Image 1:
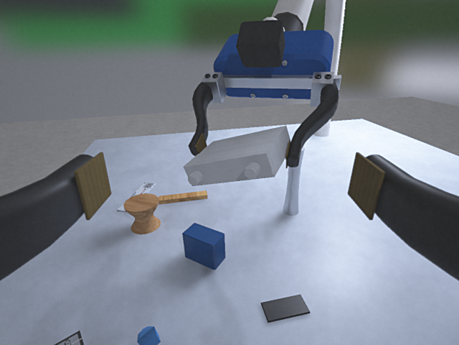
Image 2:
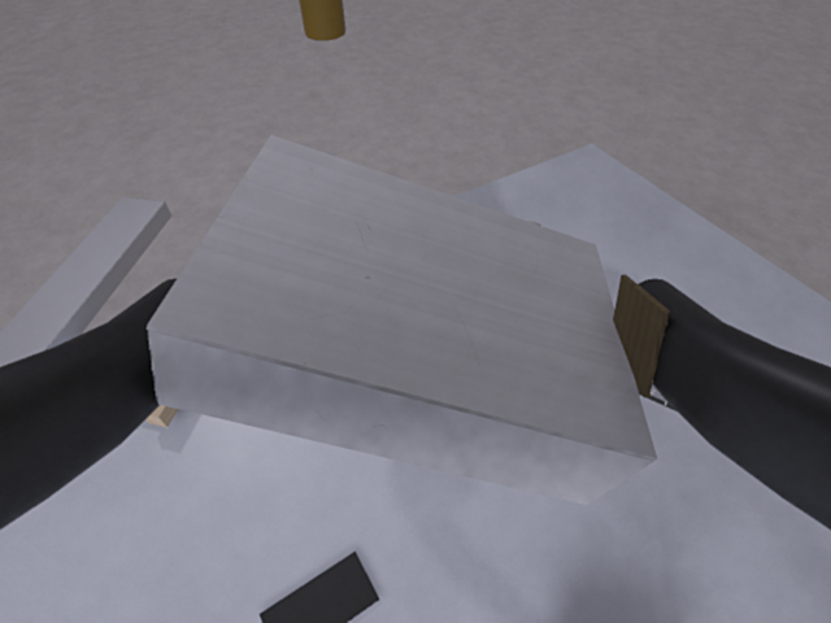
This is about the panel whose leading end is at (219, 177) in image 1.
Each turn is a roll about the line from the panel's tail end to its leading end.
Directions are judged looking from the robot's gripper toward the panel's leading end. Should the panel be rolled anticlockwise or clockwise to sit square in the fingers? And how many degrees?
18° anticlockwise
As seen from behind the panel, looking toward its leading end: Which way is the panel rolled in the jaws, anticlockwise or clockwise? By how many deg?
18° clockwise
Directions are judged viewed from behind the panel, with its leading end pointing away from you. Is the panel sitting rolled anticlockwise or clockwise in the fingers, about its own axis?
clockwise
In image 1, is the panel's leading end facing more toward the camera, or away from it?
toward
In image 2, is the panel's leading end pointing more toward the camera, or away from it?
away
